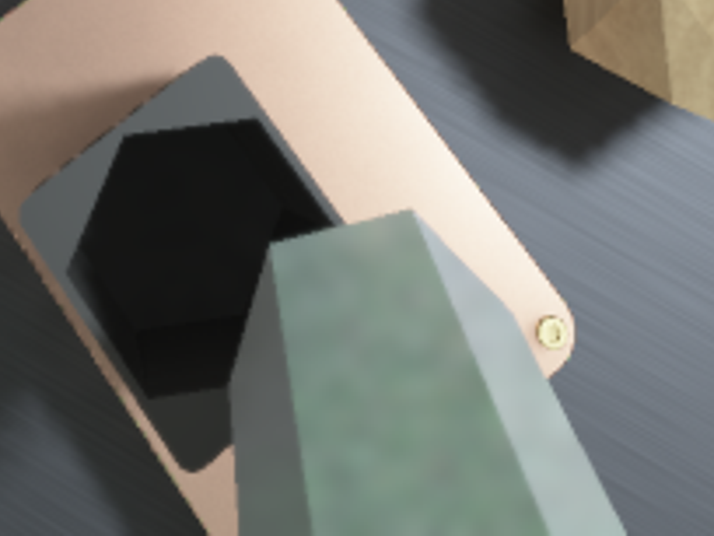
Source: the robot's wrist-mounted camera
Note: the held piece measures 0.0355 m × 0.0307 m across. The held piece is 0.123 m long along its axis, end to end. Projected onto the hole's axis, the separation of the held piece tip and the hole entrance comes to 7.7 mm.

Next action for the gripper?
Tilt the held piece's back end 3 degrees right and 20 degrees up in the image, pivoting on its leading end. Twist it 8 degrees clockwise, as seen from its back end. Shift the held piece 20 mm left and 10 mm up in the image. Then slide it straight in.
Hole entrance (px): (204,253)
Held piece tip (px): (370,348)
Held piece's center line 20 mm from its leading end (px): (399,452)
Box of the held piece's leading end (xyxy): [234, 212, 506, 483]
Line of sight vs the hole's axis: 7 degrees
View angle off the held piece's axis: 30 degrees
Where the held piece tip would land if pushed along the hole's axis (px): (358,337)
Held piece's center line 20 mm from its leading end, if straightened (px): (410,380)
